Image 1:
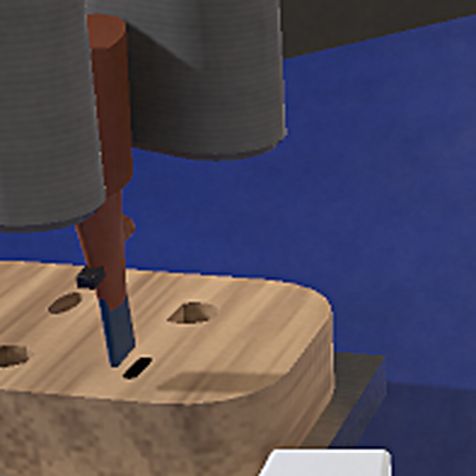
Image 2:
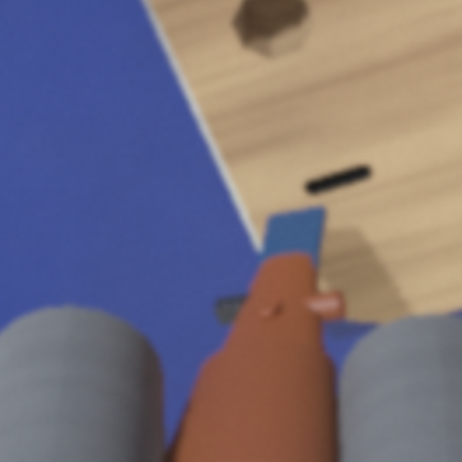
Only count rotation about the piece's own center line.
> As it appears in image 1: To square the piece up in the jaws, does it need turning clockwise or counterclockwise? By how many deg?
clockwise, 18 degrees
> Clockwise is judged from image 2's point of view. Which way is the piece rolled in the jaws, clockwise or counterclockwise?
counterclockwise
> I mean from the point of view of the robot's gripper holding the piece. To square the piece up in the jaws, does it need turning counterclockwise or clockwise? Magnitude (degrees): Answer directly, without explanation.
clockwise, 18 degrees
